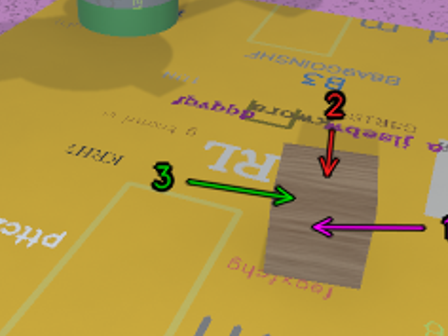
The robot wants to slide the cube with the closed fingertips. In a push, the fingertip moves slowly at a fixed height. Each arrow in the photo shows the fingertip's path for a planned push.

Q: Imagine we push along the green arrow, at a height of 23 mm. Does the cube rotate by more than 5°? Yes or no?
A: Yes
